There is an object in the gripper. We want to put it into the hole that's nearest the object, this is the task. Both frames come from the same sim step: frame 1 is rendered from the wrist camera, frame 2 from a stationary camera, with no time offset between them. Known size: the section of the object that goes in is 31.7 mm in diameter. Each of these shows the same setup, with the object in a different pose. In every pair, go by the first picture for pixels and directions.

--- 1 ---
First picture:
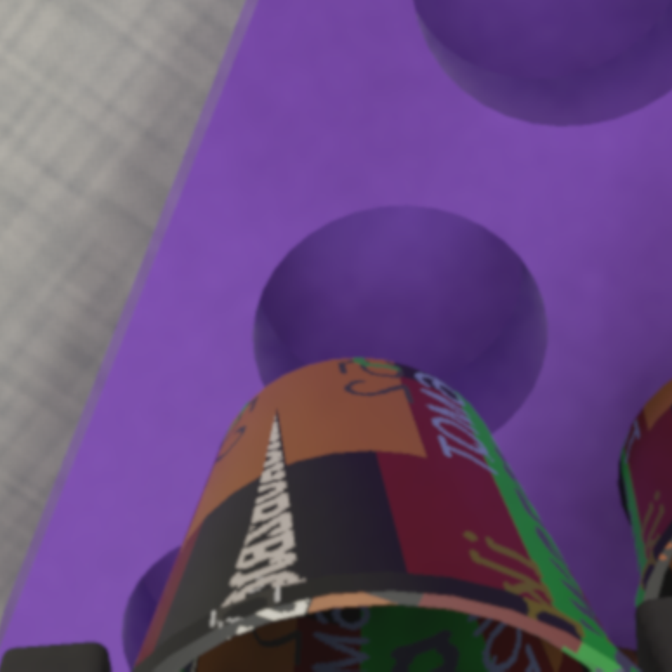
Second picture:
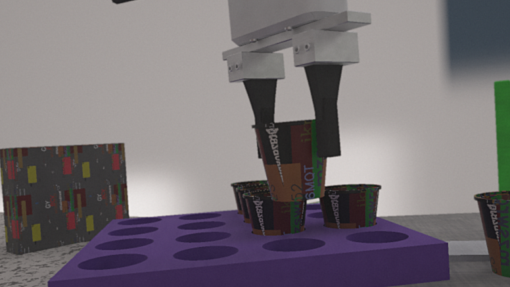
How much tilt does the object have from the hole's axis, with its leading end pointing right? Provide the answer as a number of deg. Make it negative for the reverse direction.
0
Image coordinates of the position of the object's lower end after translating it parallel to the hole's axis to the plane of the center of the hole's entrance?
(345, 342)
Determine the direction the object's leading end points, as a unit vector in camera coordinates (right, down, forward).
[0.04, -0.27, 0.96]

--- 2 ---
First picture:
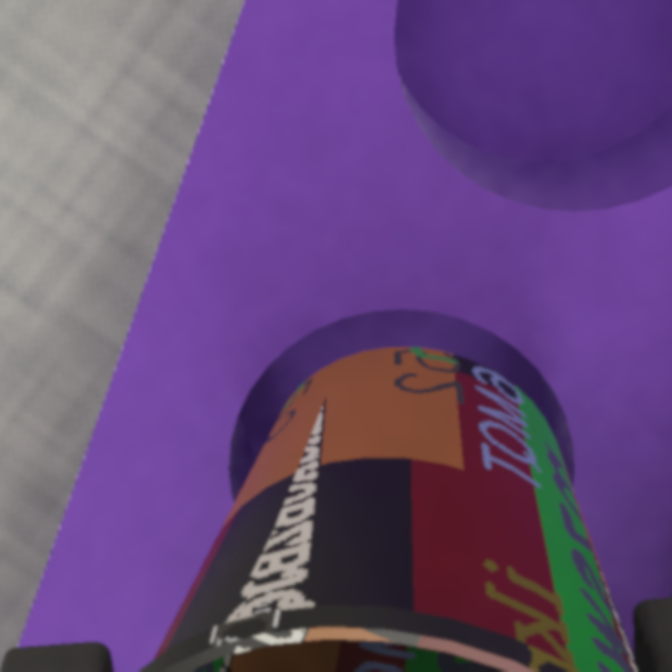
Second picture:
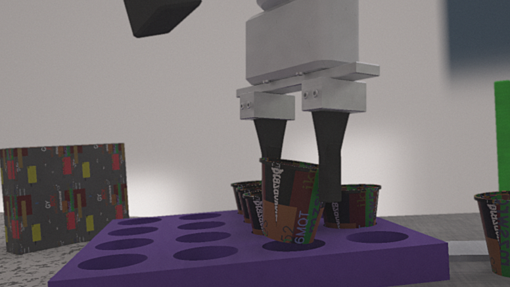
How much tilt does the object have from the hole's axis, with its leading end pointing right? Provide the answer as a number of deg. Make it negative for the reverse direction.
9
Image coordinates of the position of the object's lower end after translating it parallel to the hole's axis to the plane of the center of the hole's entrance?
(409, 446)
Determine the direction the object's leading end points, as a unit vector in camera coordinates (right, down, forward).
[0.17, -0.34, 0.92]
